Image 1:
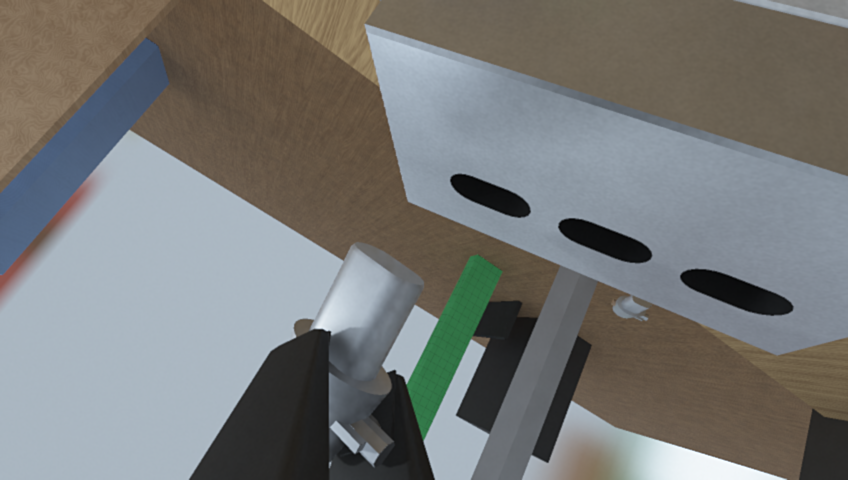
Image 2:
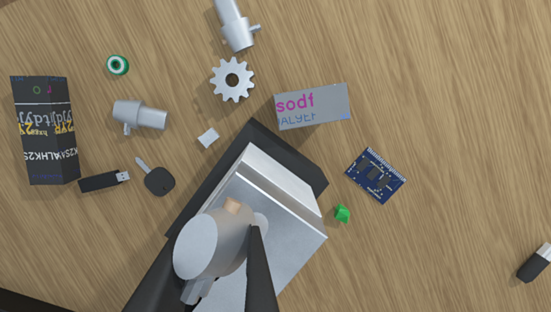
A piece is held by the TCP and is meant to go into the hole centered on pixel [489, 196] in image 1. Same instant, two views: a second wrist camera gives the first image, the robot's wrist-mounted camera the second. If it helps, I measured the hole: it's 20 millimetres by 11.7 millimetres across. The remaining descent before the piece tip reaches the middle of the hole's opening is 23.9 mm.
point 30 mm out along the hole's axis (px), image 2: (235,263)
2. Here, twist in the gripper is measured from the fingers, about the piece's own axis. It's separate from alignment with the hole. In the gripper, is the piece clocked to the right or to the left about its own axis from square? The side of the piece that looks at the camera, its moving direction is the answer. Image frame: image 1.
right
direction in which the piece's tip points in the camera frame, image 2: [0.30, 0.17, 0.94]
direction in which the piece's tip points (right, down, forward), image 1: [0.46, -0.87, -0.16]
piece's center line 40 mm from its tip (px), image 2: (206,243)
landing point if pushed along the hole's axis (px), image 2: (256,212)
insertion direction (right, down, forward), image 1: [0.45, -0.83, 0.32]
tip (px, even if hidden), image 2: (253,233)
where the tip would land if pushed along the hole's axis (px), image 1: (437,177)
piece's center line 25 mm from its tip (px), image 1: (340,357)
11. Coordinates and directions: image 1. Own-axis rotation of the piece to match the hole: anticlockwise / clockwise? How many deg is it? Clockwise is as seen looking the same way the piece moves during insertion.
clockwise, 14°
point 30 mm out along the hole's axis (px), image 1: (430,312)
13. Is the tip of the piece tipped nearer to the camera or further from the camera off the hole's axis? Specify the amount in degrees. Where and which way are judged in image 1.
nearer, 28°
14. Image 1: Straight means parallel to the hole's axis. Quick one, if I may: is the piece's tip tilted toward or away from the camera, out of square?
Toward
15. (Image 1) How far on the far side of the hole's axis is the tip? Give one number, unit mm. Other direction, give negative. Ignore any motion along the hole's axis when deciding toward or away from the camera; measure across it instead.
3.8
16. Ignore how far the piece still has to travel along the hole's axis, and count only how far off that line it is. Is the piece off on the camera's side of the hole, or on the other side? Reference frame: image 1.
the other side
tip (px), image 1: (389,262)
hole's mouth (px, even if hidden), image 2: (242,231)
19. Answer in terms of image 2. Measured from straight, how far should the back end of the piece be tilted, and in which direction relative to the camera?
18°, away from the camera
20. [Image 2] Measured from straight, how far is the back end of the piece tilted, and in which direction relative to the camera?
18°, toward the camera
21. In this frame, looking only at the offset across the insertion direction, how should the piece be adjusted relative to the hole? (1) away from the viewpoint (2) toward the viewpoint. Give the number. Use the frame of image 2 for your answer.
1
